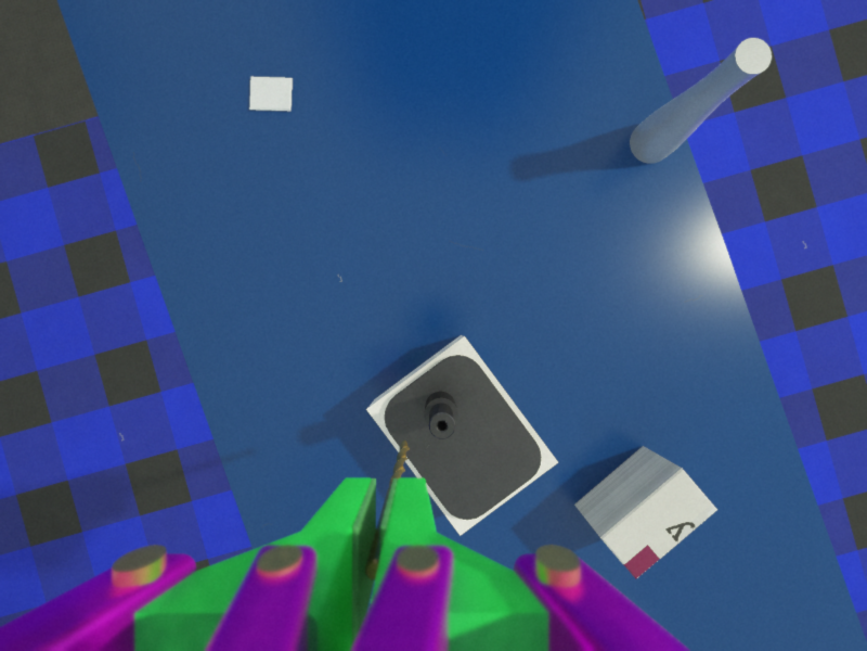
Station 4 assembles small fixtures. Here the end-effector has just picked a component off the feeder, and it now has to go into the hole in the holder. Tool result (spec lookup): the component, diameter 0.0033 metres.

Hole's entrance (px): [442, 426]
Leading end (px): [405, 445]
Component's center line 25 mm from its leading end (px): [397, 478]
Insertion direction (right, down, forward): [0.00, 0.00, 1.00]
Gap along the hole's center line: 10.3 mm
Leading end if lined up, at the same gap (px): [442, 435]
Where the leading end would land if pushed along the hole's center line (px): [407, 435]
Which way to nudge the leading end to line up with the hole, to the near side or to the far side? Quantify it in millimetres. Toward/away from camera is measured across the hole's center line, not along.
4.1 mm to the near side
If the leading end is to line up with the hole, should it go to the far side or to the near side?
Near side
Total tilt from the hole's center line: 0°
